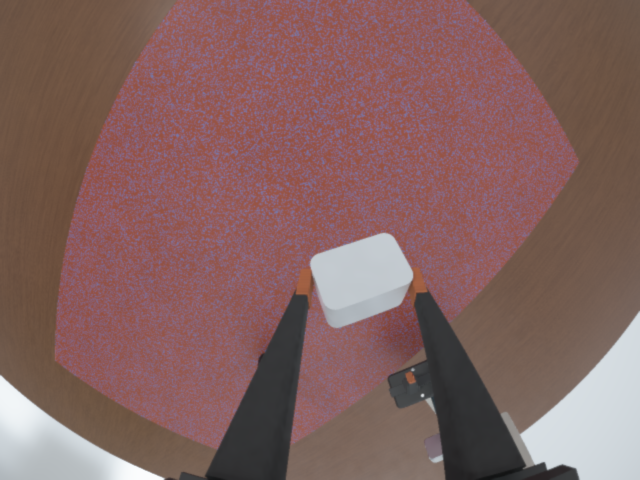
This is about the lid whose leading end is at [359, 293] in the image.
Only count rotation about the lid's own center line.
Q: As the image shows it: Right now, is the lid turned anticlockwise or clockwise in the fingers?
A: Anticlockwise
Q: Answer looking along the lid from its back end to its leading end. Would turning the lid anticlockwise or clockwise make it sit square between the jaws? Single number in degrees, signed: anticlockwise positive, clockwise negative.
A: -20.2
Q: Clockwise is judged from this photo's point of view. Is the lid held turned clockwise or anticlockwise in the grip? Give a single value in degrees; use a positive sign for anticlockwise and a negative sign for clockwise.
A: 20.2
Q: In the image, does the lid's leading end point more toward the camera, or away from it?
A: Away
